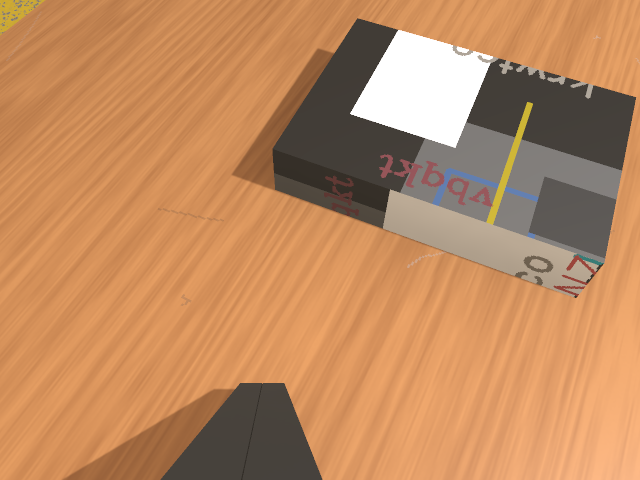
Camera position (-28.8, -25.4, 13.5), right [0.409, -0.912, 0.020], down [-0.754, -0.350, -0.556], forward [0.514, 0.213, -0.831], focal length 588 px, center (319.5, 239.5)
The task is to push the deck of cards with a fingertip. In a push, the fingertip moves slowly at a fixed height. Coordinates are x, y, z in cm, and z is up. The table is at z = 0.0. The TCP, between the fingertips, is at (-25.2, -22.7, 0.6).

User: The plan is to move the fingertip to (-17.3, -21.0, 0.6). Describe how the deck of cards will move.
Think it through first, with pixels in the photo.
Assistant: The push goes from (262, 397) to (333, 138).
In the photo, it goes mostly up.
The center of mass is at (455, 143). Projected to the push's height, it's at (453, 150).
The push's line passes left of the center of mass.
Pushing up, left of the center of mass, turns it clockwise.
Answer: It slides, and turns clockwise by about 20° (seen from above).
